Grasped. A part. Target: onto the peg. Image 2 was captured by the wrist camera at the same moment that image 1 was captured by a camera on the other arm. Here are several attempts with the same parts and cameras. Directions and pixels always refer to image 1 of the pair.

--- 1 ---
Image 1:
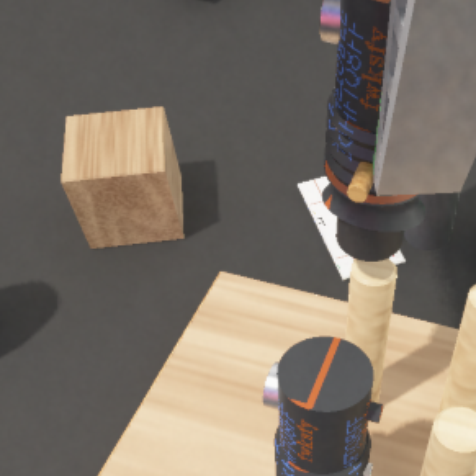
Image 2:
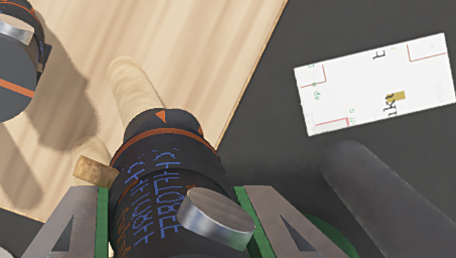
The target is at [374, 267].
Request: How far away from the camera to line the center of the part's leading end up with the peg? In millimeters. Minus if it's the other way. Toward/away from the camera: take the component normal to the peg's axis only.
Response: 0
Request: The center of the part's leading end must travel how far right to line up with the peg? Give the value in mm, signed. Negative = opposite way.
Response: 2
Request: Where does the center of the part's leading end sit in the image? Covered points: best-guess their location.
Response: [369, 237]

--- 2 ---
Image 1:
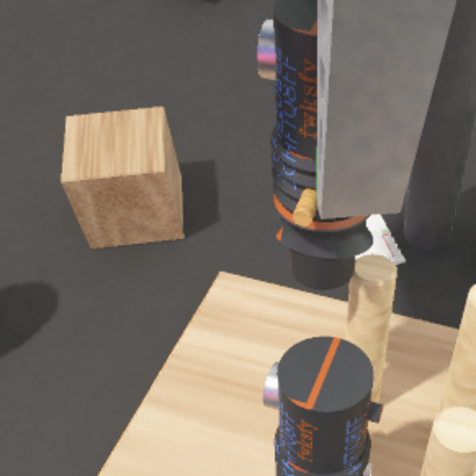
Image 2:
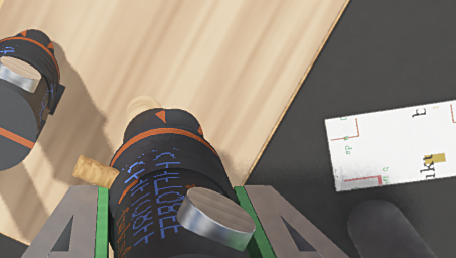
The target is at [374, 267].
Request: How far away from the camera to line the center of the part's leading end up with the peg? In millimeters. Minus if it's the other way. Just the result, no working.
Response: 2
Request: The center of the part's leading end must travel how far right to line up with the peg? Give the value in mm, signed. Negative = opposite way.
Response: 12
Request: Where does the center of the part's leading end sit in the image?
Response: [322, 267]

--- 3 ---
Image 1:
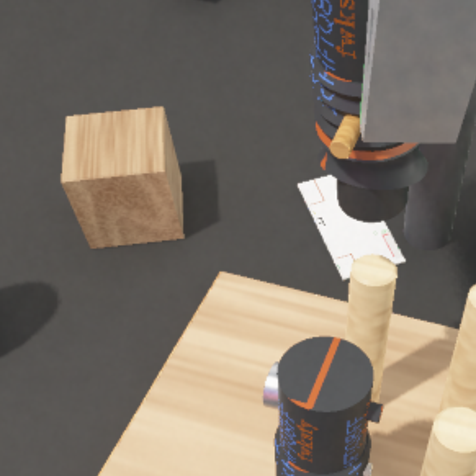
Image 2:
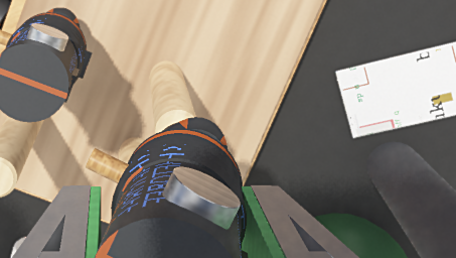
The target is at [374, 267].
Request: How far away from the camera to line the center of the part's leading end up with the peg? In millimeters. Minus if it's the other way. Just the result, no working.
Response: 0
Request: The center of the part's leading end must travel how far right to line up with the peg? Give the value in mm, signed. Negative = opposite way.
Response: 2
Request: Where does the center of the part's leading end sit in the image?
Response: [372, 197]

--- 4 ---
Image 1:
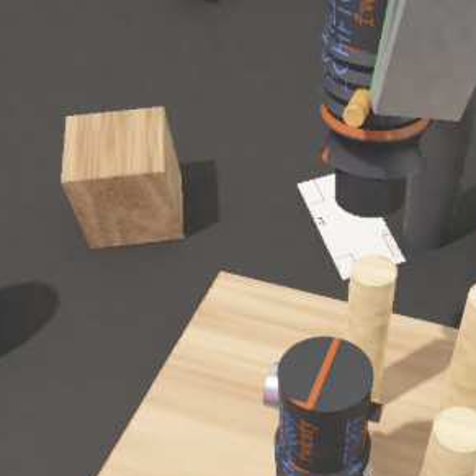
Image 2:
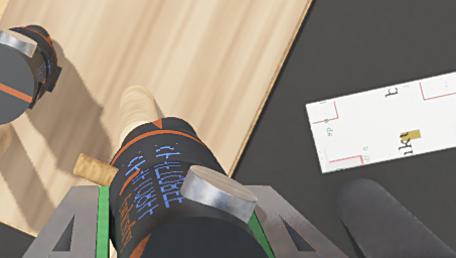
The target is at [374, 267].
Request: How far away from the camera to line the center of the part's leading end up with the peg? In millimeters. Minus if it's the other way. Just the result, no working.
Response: -2
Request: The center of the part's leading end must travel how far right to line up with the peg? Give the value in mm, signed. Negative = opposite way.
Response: 3
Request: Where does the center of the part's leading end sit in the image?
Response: [369, 197]

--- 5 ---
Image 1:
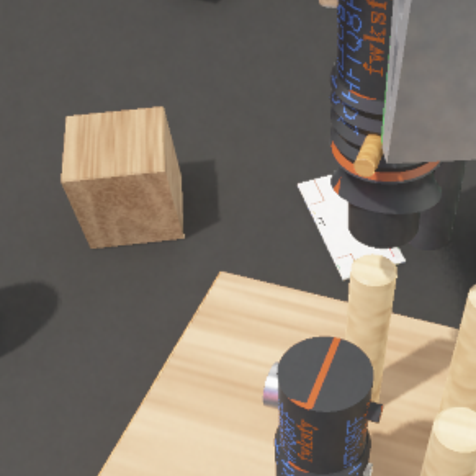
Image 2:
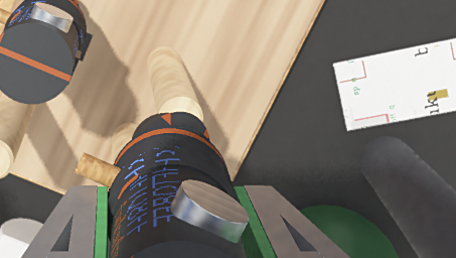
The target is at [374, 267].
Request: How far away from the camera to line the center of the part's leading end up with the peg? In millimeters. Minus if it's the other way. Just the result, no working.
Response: 5
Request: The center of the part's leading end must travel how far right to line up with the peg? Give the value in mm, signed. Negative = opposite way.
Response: -1
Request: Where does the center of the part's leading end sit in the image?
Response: [382, 224]

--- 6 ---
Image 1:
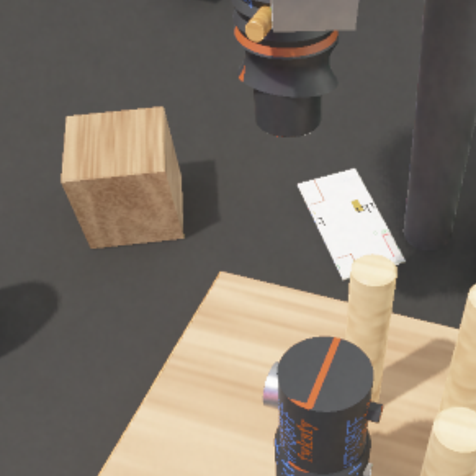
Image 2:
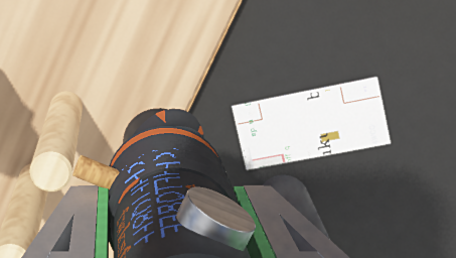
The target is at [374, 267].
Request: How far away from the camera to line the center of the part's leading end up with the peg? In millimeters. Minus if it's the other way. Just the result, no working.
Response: -23
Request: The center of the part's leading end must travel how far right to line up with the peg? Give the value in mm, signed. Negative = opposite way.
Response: 21
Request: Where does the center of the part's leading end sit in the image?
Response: [288, 119]
